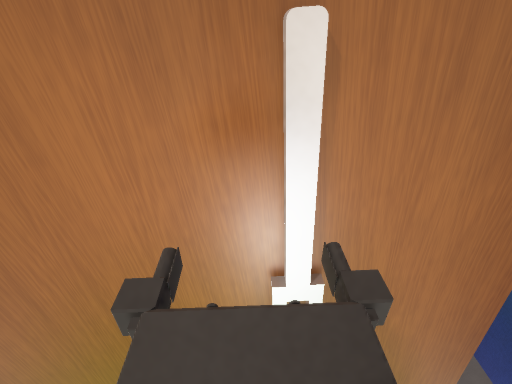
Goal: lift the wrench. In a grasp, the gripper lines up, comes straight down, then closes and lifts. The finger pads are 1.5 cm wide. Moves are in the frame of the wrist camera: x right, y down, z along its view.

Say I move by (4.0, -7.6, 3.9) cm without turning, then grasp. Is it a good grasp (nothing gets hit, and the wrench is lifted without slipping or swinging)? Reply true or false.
false

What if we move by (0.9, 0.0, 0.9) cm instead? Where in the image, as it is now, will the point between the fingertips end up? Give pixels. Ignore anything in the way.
(266, 250)

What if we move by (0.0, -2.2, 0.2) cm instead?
(252, 217)

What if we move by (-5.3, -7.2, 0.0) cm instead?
(163, 132)

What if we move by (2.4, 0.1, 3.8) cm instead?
(285, 242)

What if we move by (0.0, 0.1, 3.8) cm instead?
(252, 243)

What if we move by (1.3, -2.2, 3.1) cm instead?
(271, 212)

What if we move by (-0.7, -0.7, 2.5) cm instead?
(242, 235)
